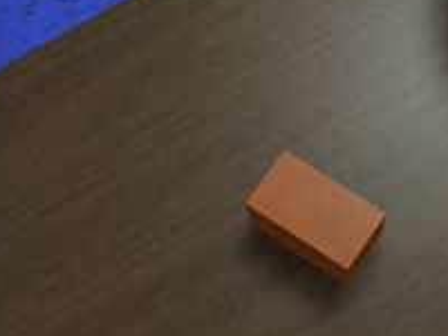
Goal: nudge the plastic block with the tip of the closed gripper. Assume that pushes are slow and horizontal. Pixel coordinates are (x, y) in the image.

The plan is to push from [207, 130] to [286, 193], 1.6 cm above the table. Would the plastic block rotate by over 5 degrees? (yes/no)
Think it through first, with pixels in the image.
In the image, it goes mostly right.
The center of mass is at [315, 218].
The push's line passes through the center of mass.
Pushing right, through the center of mass, slides it with almost no turn.
Answer: no
